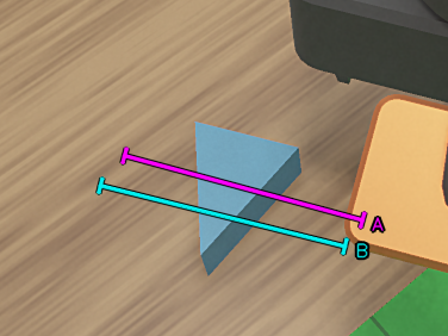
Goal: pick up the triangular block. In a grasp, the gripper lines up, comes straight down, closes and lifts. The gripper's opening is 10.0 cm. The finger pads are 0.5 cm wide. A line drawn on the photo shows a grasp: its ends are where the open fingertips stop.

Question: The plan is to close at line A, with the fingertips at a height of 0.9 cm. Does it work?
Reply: Yes.
